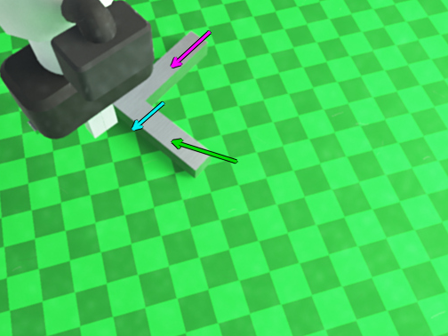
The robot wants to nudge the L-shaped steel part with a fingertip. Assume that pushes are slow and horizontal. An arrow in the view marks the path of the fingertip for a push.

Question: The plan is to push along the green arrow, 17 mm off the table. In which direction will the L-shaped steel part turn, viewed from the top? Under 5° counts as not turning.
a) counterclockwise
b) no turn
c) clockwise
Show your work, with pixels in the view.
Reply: The push goes from (235, 161) to (173, 141).
In the view, it goes mostly left.
The center of mass is at (164, 101).
The push's line passes below the center of mass.
Pushing left, below the center of mass, turns it clockwise.
Answer: c
